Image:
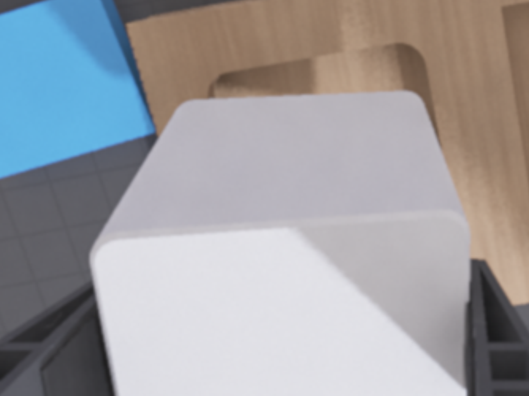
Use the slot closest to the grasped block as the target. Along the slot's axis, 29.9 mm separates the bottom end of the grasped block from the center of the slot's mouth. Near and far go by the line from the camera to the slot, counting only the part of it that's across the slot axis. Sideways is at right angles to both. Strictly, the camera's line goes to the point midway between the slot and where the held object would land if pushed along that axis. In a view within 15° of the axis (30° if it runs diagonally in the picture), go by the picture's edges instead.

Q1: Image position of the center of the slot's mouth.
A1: (334, 162)
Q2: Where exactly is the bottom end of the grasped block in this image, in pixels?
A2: (308, 204)
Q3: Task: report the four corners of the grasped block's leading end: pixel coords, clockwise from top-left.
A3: (177, 103), (420, 92), (421, 290), (204, 309)
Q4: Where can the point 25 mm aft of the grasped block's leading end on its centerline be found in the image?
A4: (305, 260)
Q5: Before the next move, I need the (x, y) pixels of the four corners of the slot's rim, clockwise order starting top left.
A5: (201, 76), (421, 38), (459, 243), (254, 276)
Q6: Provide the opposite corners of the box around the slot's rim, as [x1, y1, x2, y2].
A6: [201, 38, 459, 276]
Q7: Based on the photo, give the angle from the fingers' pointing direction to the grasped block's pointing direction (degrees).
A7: 10°
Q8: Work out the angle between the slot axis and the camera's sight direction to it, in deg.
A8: 21°
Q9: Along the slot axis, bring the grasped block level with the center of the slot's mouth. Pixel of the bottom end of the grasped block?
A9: (329, 163)
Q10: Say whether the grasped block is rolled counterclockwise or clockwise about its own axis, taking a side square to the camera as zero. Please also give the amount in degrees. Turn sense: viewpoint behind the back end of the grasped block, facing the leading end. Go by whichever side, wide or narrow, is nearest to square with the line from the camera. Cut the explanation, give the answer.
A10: Counterclockwise, 7°
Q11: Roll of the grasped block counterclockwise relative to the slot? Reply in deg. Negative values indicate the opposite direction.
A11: -10
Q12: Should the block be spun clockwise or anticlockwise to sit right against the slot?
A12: anticlockwise
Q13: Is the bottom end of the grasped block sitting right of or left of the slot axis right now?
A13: Left
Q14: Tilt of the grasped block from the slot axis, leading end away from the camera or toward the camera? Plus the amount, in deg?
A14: Toward, 1°
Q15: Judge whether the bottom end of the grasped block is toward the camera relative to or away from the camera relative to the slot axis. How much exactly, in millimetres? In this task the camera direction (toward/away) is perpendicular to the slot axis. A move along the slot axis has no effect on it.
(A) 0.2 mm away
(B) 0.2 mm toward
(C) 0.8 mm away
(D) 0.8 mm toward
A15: C
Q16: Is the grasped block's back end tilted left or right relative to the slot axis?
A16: Right
